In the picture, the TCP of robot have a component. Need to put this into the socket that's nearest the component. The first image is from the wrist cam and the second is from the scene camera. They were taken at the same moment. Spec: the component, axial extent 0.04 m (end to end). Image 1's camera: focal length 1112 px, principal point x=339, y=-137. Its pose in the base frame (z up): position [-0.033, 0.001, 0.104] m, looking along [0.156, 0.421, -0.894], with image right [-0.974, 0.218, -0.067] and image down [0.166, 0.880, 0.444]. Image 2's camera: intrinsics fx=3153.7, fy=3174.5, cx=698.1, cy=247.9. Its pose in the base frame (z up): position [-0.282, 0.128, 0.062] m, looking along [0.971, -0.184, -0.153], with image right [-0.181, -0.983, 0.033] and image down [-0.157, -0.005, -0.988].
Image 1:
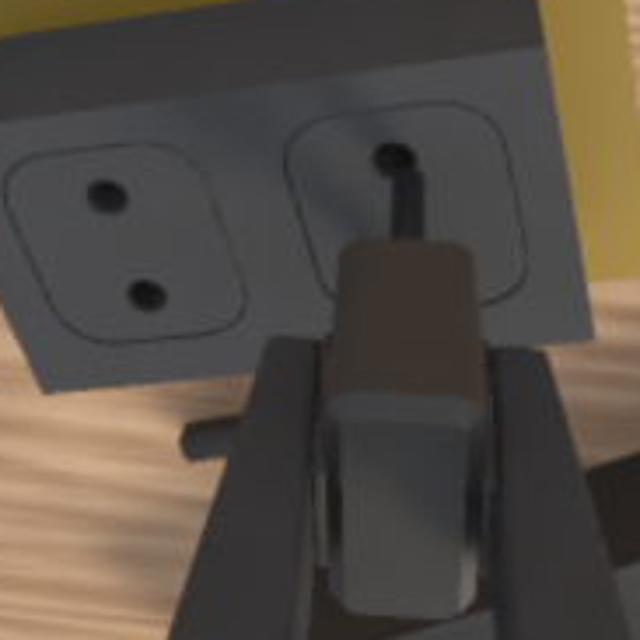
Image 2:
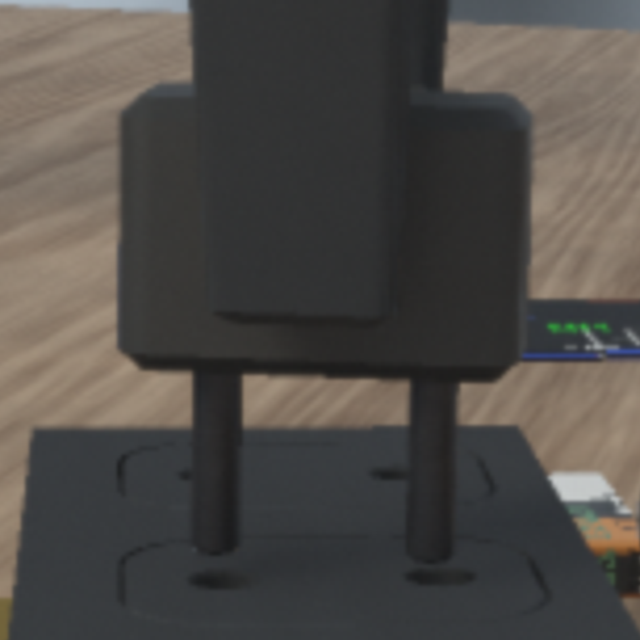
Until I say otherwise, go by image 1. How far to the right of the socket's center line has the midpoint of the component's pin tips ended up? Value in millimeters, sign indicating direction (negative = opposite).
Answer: 0.0
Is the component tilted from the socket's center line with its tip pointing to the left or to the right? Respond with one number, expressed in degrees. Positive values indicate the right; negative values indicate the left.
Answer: 0
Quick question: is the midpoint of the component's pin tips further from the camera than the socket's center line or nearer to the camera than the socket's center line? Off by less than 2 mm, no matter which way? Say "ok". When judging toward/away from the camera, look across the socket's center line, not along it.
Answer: ok
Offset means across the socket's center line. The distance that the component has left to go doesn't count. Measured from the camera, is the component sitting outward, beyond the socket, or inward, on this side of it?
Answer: Outward
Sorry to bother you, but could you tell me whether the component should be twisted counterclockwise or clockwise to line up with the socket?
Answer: Counterclockwise
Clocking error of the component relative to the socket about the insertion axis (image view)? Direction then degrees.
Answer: CW 12 deg
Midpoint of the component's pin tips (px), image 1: x=407, y=231
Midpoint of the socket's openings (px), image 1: x=407, y=215
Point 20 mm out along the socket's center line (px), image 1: x=405, y=336
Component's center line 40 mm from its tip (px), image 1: x=402, y=521
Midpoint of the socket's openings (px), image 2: x=332, y=578
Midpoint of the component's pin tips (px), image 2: x=322, y=554
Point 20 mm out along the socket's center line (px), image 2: x=336, y=354
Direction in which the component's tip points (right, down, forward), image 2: [-0.03, 0.99, 0.15]
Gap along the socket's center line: 2.1 mm
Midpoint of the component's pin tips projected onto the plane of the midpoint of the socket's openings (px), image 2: x=322, y=577
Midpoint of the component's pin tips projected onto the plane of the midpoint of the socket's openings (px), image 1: x=407, y=220
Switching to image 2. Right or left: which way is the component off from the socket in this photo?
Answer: It's off to the left.
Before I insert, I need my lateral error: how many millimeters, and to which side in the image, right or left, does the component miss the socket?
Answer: 0.9 mm, left
